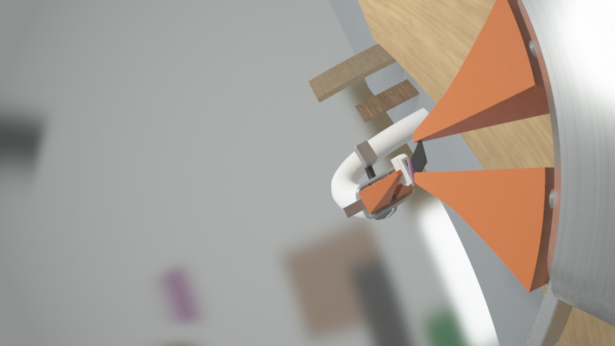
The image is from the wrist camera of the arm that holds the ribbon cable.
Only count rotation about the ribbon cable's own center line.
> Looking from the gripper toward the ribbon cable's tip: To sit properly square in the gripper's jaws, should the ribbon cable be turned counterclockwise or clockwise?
clockwise
